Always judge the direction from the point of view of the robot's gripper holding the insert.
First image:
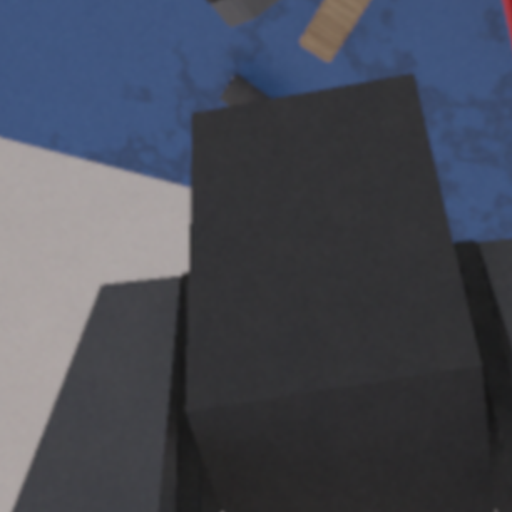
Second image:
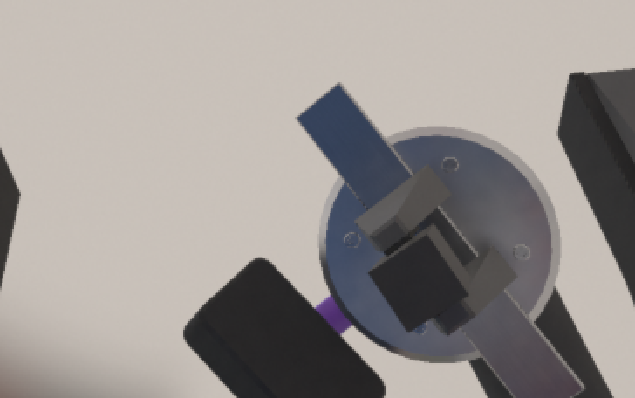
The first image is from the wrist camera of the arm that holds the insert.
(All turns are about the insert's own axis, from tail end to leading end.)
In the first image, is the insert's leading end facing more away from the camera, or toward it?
Away
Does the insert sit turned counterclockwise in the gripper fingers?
Yes
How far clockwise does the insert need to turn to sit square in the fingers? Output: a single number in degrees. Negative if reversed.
4
